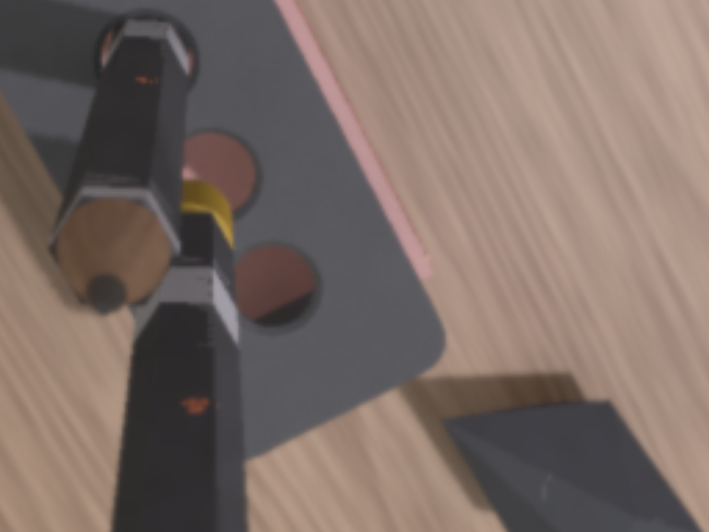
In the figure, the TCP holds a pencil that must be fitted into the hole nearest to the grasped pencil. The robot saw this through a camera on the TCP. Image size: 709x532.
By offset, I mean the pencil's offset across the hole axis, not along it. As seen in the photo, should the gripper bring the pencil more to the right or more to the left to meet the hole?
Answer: It should bring it more to the right.
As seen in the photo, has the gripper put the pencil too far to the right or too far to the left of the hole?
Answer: It has put it too far to the left.
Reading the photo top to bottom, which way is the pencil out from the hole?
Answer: Toward the bottom
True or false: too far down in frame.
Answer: True
